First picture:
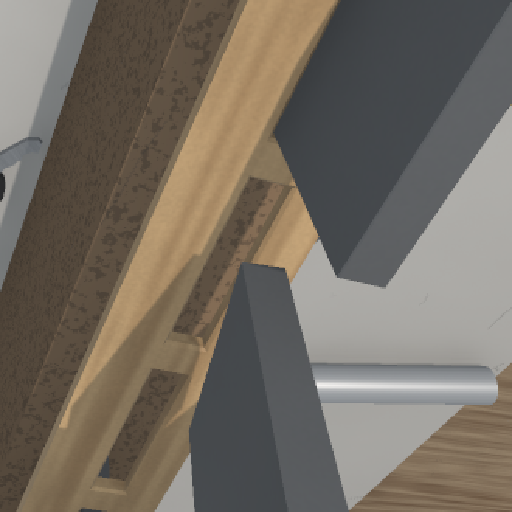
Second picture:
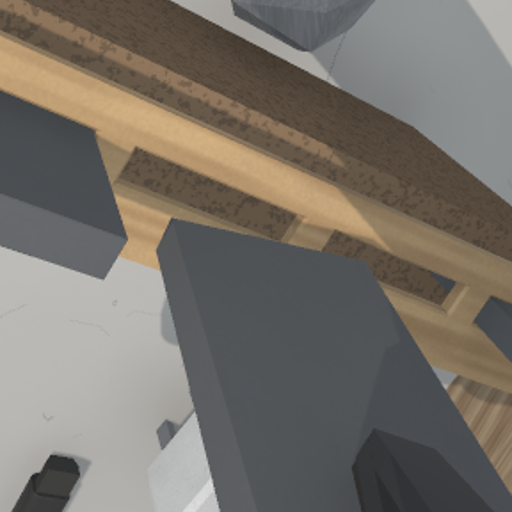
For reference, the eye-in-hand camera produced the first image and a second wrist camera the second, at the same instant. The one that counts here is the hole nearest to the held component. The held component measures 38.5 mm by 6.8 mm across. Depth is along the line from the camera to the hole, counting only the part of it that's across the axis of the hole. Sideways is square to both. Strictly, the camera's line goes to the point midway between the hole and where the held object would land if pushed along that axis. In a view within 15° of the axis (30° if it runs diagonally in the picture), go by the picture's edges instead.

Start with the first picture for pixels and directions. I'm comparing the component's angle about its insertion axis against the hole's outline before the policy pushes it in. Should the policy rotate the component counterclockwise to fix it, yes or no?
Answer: No.

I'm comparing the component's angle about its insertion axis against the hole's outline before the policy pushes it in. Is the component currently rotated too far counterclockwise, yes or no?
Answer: Yes.

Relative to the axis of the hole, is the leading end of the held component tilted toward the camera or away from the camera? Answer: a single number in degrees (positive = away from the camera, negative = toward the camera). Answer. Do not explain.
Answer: 4

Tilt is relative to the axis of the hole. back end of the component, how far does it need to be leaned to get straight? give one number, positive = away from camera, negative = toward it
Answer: +4°

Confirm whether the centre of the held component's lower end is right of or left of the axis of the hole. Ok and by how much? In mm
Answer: Left, 2.3 mm

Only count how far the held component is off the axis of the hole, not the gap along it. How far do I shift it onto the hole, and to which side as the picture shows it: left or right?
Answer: 2.3 mm to the right

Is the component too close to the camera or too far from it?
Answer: Too far

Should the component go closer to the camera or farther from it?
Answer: Closer

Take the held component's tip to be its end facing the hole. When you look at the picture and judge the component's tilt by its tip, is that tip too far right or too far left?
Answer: The tip is too far right.
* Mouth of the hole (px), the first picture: [226, 271]
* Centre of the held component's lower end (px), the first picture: [233, 354]
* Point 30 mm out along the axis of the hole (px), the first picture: [263, 412]
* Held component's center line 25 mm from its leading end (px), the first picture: [253, 491]
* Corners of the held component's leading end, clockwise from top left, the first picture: [241, 260], [285, 267], [226, 434], [188, 429]
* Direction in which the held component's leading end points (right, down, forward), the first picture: [0.04, -0.50, 0.87]
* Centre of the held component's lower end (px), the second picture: [264, 255]
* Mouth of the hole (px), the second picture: [215, 202]
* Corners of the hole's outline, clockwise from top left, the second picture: [137, 148], [305, 219], [285, 250], [116, 184]
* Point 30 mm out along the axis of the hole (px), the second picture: [273, 306]
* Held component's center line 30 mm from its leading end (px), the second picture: [329, 400]
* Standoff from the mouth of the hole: 14.9 mm
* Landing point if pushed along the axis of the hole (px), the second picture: [237, 209]
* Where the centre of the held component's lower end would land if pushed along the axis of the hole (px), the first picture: [217, 290]

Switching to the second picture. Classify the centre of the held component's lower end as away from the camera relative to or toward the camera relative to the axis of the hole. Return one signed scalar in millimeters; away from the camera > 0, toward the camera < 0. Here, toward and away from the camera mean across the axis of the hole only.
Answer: 3.9

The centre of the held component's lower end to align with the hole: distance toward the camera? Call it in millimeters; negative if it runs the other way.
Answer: 3.9
